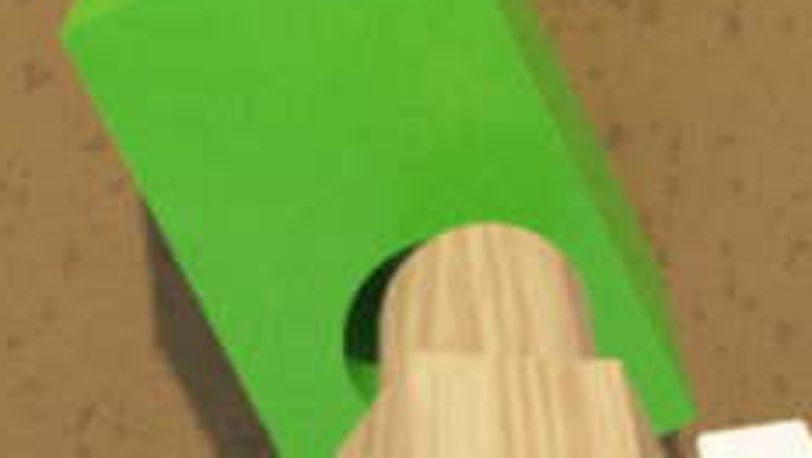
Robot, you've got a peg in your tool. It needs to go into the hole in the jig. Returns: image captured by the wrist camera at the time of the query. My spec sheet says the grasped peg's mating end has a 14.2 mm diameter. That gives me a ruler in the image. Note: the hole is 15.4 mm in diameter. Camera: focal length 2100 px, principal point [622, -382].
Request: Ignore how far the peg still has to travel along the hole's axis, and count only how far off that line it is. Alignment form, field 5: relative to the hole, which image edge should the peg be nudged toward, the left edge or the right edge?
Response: Left edge
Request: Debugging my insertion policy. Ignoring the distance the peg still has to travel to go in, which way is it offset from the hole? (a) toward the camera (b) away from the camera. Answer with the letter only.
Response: a
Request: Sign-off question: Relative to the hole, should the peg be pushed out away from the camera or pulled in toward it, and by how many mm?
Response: Out away from the camera, 6 mm
